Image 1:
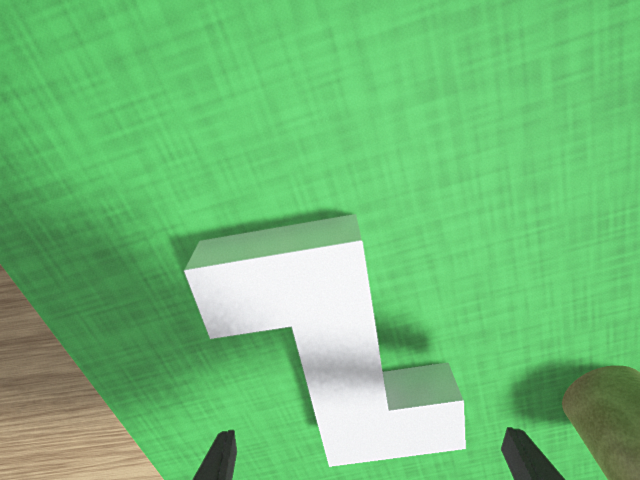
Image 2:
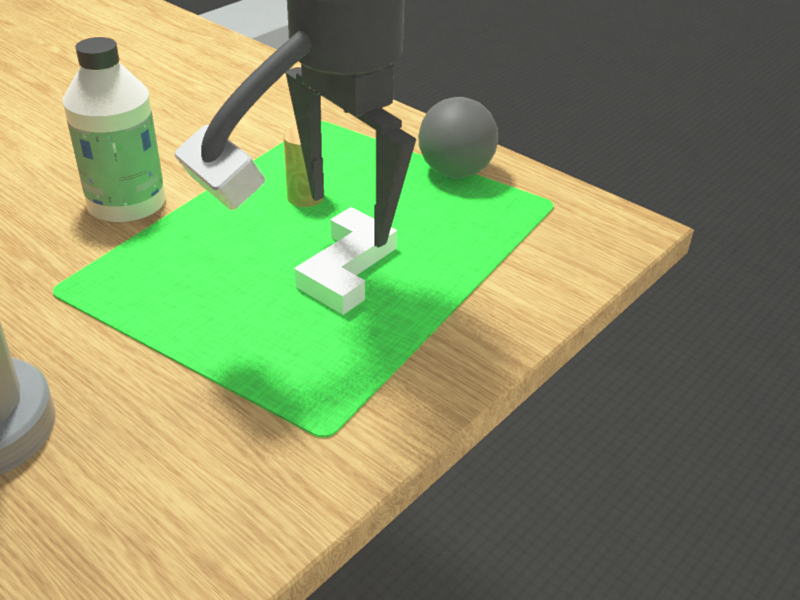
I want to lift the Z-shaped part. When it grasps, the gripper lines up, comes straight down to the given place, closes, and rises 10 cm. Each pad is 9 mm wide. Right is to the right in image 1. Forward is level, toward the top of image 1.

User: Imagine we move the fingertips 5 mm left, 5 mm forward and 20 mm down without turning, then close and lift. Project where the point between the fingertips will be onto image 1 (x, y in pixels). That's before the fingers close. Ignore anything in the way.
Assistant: (347, 372)

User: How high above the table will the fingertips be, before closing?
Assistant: 17 mm

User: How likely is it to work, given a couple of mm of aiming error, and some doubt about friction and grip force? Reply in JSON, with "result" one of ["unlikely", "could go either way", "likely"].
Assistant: {"result": "could go either way"}

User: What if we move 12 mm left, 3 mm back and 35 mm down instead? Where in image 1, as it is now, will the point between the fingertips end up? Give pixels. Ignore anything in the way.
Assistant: (323, 358)
